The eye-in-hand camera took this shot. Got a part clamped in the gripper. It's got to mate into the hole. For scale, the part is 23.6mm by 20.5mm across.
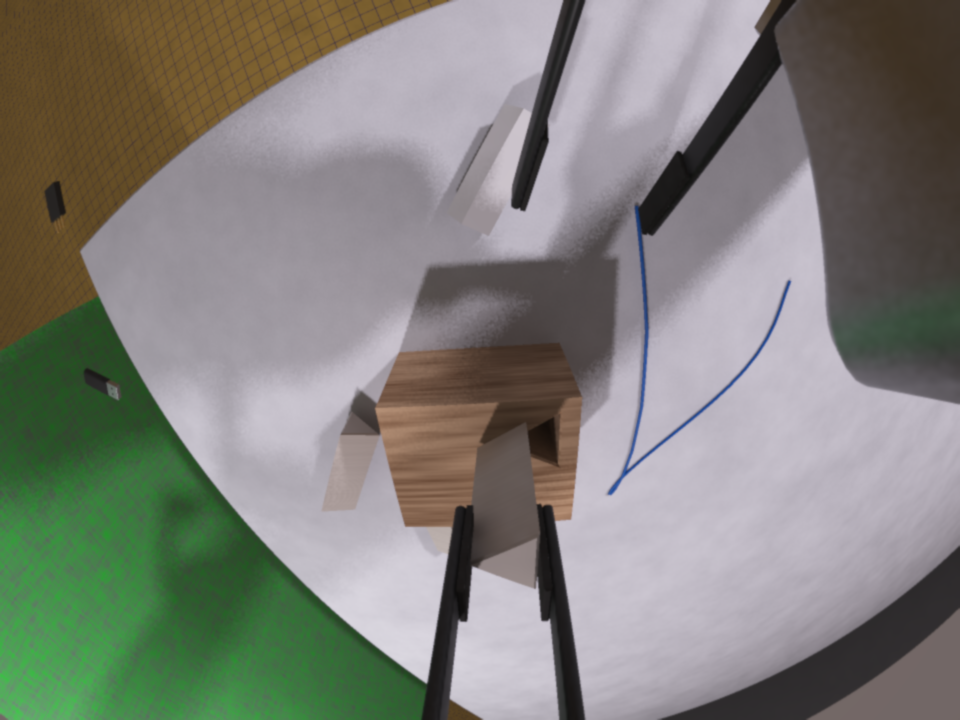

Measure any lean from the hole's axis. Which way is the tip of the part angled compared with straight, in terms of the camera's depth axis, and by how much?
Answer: Away from the camera, 9°

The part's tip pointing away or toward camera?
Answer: away

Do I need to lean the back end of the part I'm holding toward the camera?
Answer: No.

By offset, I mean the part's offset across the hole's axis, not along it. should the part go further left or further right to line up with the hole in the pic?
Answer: further right

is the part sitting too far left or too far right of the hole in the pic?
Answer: too far left

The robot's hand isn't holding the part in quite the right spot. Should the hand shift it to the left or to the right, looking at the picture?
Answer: It should shift it to the right.
